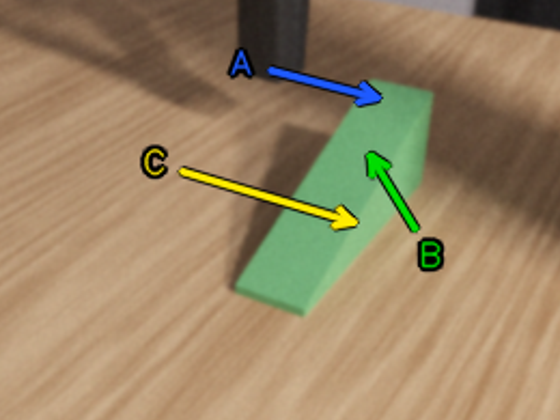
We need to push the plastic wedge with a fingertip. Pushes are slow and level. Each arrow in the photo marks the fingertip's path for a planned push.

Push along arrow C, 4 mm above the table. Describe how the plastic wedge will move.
It slides, and turns counterclockwise by about 25° (seen from above).
